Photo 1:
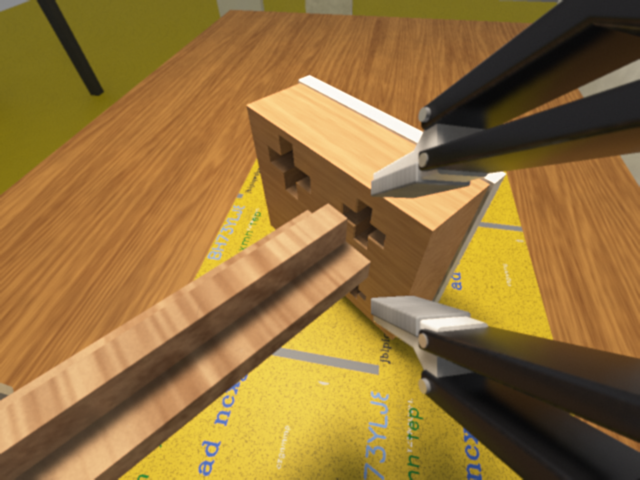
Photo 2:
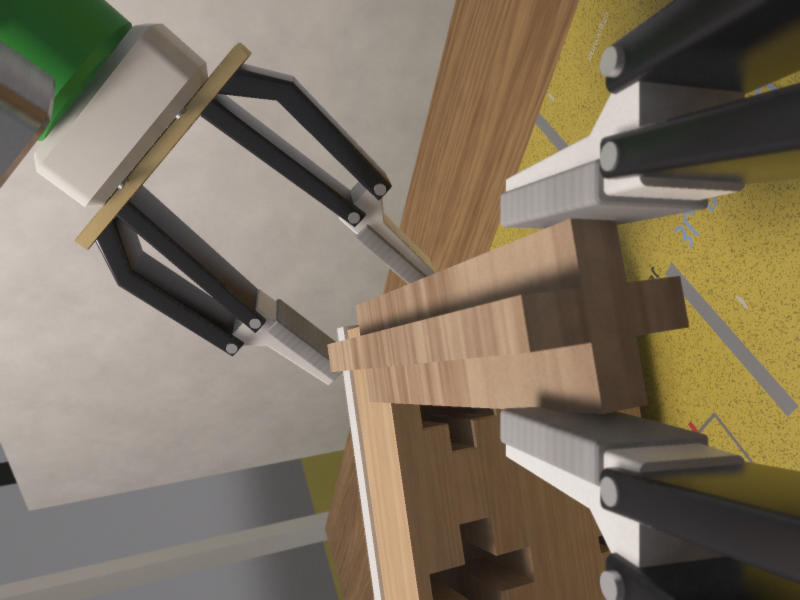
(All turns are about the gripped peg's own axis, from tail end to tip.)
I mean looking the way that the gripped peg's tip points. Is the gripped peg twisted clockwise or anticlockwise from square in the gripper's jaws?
Anticlockwise
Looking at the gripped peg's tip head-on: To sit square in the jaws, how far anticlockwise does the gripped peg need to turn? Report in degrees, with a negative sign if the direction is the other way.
6
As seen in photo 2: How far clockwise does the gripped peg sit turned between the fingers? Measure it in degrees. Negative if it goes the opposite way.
-6
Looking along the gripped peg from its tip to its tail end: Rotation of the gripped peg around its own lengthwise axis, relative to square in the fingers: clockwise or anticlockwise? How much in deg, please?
6 degrees clockwise
